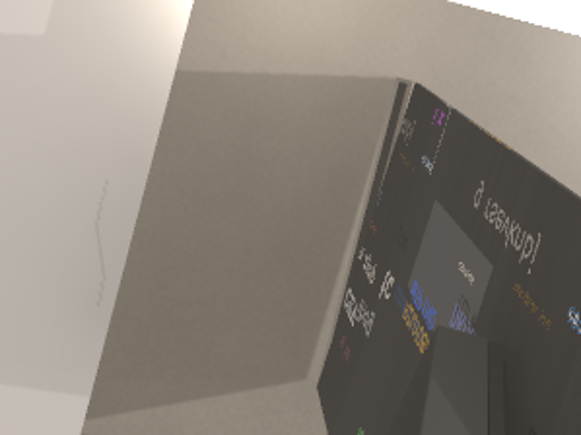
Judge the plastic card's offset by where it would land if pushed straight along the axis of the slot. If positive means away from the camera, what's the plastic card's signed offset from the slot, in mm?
-1.1 mm

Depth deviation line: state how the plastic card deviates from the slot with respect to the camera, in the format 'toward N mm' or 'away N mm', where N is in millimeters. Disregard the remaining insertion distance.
toward 1.1 mm

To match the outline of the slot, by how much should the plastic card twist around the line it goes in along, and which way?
Anticlockwise, 3.1°.

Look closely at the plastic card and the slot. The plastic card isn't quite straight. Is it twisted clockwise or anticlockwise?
clockwise

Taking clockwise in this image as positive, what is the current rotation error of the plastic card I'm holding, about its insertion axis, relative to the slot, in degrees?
+3.1°

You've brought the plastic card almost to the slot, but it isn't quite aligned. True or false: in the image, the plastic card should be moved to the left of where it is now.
True

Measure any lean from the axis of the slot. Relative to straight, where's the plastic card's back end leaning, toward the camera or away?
It's leaning away from the camera.

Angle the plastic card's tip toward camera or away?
away

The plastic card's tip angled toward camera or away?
toward

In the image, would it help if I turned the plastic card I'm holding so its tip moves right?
Yes

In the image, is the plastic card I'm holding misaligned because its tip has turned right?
No

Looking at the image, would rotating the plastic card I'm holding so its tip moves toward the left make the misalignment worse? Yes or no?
Yes
